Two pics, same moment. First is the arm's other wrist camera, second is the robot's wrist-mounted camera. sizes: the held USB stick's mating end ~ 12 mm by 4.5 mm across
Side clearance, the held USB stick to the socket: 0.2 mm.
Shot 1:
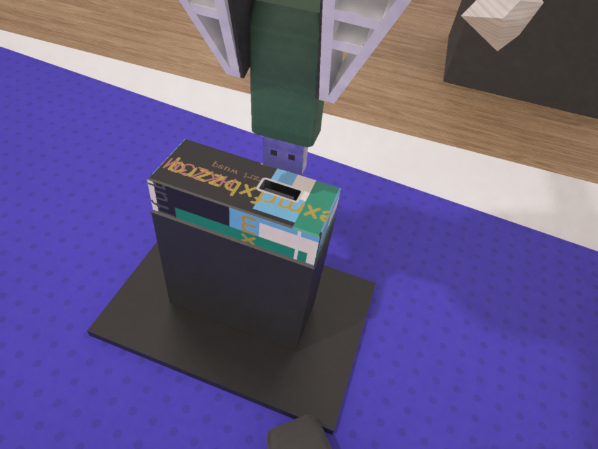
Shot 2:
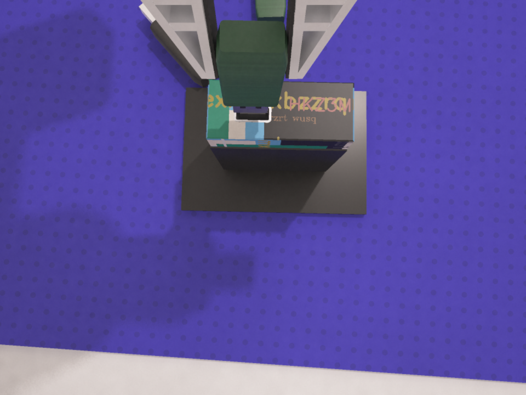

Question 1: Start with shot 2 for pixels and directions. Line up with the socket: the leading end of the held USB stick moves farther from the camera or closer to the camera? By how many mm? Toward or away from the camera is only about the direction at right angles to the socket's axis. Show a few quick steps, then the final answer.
Shot 2: tip at (250, 106), socket at (252, 113)
Shot 1: tip at (284, 165), socket at (280, 189)
Let g be the gap along the axis, d the offset away from shot 2's camera, and s the offset to the right in shot 2
s ≈ -0.5 mm
In shot 2 it looks 2.4 mm out along the axis: 0.3 g + 0.95 d + 0.01 s = 2.4
In shot 1 it looks 7.2 mm out along the axis: 0.73 g - 0.67 d + 0.12 s = 7.2
Solving: g = 9.5 mm, d = -0.5 mm
Final answer: farther, 0.5 mm
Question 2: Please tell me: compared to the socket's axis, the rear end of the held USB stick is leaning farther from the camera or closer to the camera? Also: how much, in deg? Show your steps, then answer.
If it were straight, the held USB stick would be seen about 19° from end-on
It's seen about 20° from end-on
Its rear end leans 20 - 19 = 1° farther from the camera, so its tip points closer to the camera
Final answer: farther, 1 degree
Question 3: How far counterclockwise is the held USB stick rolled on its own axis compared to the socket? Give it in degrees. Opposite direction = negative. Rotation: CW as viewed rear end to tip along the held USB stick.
1
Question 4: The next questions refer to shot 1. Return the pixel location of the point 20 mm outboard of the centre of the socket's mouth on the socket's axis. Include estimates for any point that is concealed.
(285, 136)
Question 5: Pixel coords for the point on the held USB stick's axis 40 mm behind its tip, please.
(291, 29)
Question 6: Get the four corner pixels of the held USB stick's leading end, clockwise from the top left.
(268, 156), (306, 166), (301, 175), (262, 165)
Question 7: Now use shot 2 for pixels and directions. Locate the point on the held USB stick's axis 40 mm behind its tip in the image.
(252, 50)
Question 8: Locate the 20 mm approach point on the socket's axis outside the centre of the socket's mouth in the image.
(250, 94)
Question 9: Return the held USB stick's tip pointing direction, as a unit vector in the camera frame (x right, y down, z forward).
[-0.04, 0.11, 0.99]
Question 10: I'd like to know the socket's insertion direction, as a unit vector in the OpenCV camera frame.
[0.00, 0.09, 1.00]
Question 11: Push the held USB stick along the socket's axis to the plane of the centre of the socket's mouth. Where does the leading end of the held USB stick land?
(251, 115)
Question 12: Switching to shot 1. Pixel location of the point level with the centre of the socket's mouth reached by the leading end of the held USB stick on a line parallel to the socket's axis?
(282, 189)
